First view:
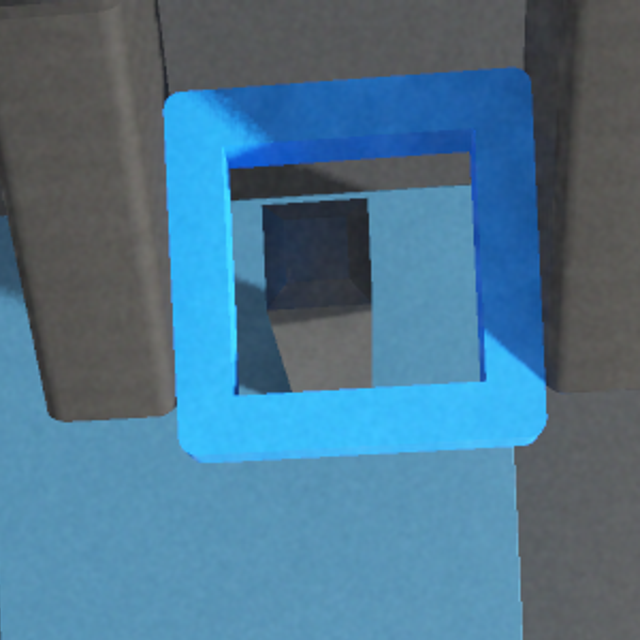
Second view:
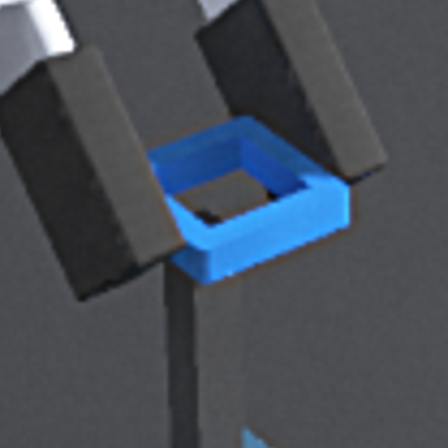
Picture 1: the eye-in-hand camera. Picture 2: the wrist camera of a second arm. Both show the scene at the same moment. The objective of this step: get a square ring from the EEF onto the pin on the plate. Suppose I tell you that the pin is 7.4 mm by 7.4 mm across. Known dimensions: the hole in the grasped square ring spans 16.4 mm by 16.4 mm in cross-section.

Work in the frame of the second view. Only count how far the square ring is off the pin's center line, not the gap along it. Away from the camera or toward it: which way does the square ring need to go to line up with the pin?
away
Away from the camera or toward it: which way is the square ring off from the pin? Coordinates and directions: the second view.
toward
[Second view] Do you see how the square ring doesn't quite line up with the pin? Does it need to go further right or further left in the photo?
It needs to go further left.
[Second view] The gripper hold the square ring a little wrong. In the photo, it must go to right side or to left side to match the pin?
Left side
